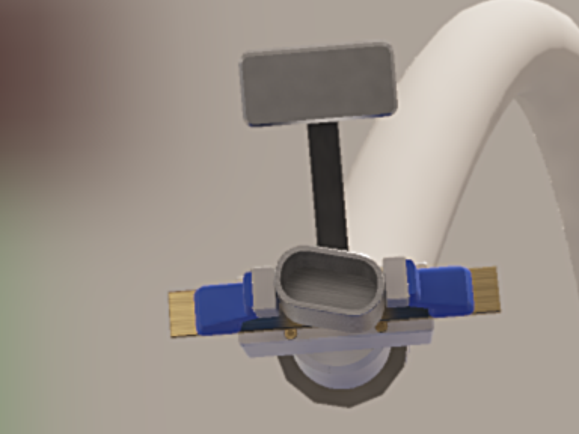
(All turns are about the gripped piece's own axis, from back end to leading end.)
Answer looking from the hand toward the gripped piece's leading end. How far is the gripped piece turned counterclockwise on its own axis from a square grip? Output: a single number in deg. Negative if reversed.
14
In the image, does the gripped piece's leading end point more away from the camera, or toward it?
toward
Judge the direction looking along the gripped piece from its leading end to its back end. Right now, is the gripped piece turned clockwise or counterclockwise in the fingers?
clockwise
